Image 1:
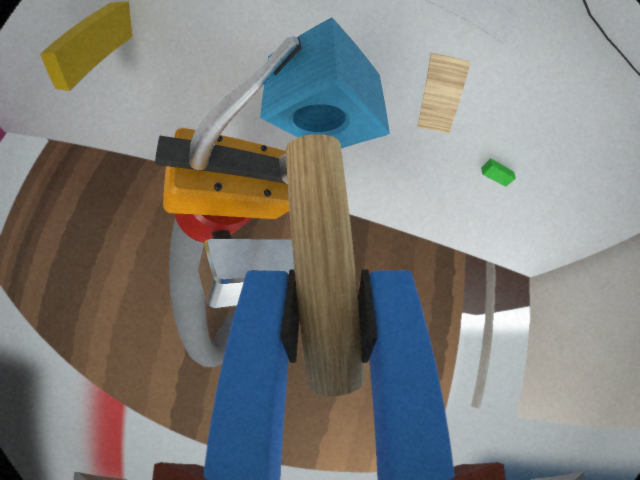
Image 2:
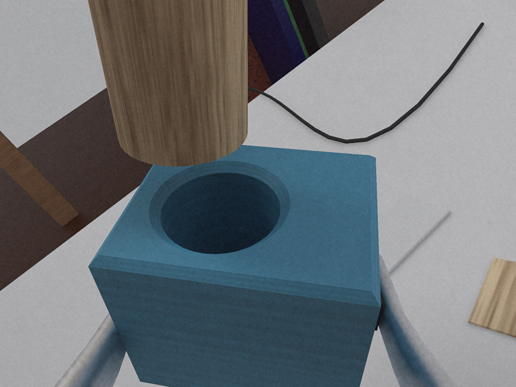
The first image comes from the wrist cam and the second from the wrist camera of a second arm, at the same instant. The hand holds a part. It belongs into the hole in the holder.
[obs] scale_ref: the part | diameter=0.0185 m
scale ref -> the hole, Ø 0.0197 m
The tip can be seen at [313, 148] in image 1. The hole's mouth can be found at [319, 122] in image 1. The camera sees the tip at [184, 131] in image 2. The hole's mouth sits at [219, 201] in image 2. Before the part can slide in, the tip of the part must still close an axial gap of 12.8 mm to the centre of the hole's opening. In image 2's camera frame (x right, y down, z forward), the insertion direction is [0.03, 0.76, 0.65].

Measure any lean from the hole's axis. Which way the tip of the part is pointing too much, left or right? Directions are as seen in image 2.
It points too much to the left.
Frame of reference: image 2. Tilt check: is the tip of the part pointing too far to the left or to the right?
left
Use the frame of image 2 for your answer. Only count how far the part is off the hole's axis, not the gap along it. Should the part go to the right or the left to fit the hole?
It should go to the right.
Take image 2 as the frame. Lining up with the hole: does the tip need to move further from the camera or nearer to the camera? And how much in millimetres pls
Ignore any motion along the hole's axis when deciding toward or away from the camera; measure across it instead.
2 mm nearer
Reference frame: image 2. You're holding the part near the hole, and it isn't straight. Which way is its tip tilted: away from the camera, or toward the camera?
toward
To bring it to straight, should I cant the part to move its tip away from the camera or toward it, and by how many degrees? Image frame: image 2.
Tip away from the camera, 2°
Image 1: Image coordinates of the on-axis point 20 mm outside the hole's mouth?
[320, 171]
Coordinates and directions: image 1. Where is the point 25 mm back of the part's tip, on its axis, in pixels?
[320, 220]
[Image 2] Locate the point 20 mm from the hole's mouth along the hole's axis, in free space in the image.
[206, 88]
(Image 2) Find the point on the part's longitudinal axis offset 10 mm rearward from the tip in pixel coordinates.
[177, 63]
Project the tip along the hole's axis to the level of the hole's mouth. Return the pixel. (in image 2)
[195, 197]
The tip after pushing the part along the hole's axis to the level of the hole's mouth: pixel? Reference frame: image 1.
[313, 117]
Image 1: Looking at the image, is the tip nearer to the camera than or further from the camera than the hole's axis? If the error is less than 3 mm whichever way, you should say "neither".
nearer
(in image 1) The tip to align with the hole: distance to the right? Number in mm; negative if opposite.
2
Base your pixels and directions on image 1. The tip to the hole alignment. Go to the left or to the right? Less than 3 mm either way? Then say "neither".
neither
